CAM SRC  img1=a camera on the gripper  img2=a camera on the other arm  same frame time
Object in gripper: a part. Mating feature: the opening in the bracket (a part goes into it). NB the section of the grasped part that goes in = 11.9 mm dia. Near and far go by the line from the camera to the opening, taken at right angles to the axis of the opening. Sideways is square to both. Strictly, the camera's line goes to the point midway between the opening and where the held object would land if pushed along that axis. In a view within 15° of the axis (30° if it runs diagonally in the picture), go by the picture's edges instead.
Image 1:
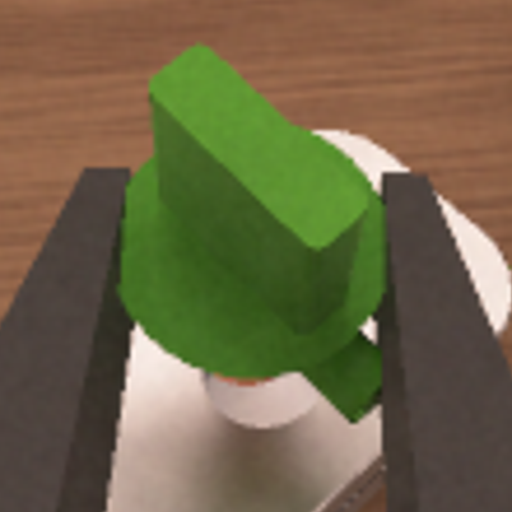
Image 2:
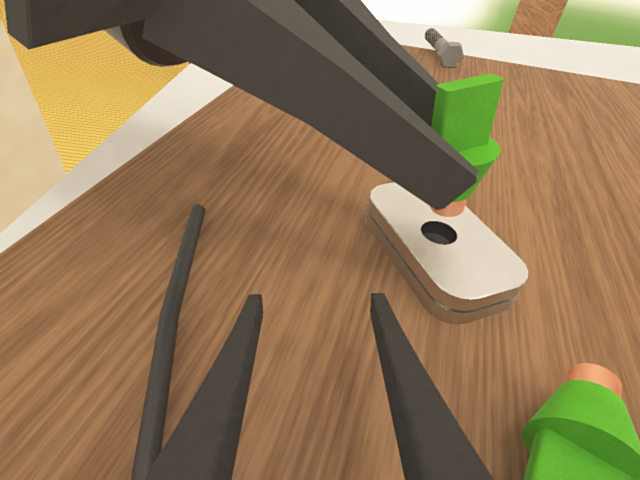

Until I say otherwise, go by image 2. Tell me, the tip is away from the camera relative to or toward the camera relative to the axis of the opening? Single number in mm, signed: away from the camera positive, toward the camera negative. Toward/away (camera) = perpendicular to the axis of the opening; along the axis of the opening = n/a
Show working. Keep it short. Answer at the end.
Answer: Image 2: tip at [446, 207], opening at [438, 232]
Image 1: tip at [246, 331], opening at [263, 369]
Let g be the gap along the axis, d the offset away from image 2's camera, and s the offset to the right in image 2
s ≈ -0.5 mm
In image 2 it looks 9.2 mm out along the axis: 0.8 g + 0.6 d = 9.2
In image 1 it looks -1.7 mm across the axis (right is positive): -1.0 d + 0.04 s = -1.7
Solving: g = 10.2 mm, d = 1.7 mm
So: 1.7
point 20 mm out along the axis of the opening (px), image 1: [263, 281]
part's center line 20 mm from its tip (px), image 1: [250, 258]
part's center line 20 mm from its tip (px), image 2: [456, 156]
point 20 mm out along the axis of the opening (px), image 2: [455, 187]
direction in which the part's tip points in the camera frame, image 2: [0.06, 0.76, 0.65]
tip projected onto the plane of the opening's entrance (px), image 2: [438, 229]
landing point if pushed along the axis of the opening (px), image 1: [247, 373]
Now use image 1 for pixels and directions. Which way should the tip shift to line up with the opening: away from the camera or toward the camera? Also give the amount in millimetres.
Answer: away, 0.4 mm
